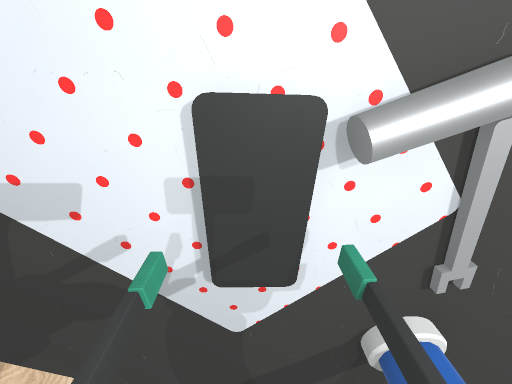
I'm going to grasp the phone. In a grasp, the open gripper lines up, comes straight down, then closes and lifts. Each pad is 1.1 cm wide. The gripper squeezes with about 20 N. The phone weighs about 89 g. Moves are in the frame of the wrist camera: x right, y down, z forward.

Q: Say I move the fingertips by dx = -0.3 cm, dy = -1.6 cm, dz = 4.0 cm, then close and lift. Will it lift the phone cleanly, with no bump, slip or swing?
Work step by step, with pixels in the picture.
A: Open fingertips: (187, 219) and (312, 215)
Their height above the table: 0.6 cm
Way in: clear.
The fingers overlap it by 0.4 cm from their tips.
Width at the pads: 7.5 cm
Once gripped, the pads press on it head-on.
Weight: about 89 g
Center of mass: (256, 212), 0.3 cm horizontally from the middle of where it's gripped
The pads can hold that.
Answer: Yes

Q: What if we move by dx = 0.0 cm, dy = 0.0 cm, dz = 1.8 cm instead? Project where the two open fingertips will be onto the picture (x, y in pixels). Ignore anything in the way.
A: (179, 250) and (326, 245)
